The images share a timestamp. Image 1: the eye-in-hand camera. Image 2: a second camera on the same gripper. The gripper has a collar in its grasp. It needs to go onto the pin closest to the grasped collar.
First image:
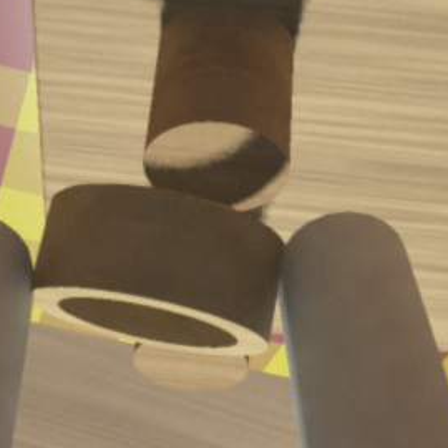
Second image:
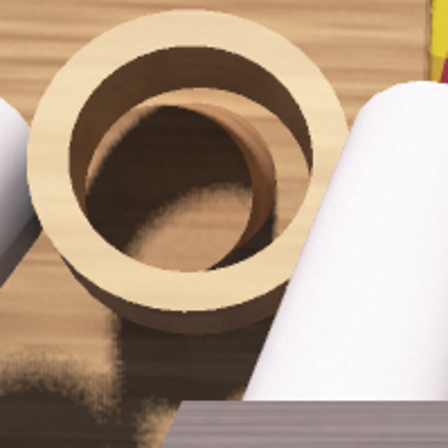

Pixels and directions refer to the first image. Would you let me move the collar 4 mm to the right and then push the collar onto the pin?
Not yet. Tilt the collar's tail end 6 degrees to the right and 19 degrees toward the viewer, pivoting on its leading end. Then make that move, and push it straight on.
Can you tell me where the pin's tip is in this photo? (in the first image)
[215, 169]
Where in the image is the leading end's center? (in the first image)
[168, 224]
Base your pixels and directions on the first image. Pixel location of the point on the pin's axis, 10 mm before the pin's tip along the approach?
[209, 245]
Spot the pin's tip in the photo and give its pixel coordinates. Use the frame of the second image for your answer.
[163, 192]
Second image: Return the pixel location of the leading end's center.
[199, 191]
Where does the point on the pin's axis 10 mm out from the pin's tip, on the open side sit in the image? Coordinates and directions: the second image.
[140, 200]
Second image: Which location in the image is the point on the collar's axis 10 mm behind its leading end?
[193, 159]
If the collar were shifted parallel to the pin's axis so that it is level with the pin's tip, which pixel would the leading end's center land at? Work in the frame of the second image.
[213, 186]
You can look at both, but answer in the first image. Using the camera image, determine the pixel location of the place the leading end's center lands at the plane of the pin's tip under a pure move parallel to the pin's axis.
[174, 169]
